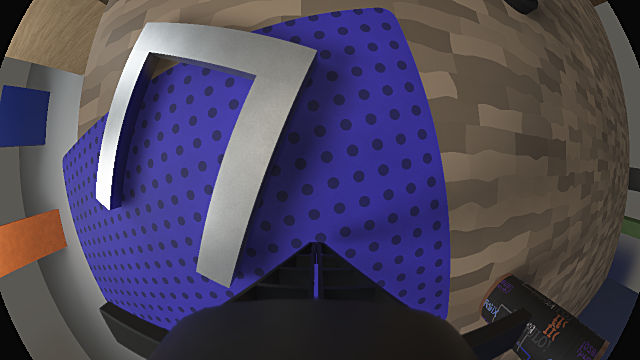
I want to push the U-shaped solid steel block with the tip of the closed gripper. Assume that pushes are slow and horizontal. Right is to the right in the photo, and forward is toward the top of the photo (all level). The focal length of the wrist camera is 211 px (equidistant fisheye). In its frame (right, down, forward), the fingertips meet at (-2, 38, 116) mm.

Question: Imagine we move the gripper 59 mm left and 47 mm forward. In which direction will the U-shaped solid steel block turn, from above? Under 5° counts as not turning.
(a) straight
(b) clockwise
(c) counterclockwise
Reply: a

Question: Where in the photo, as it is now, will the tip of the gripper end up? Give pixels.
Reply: (213, 165)
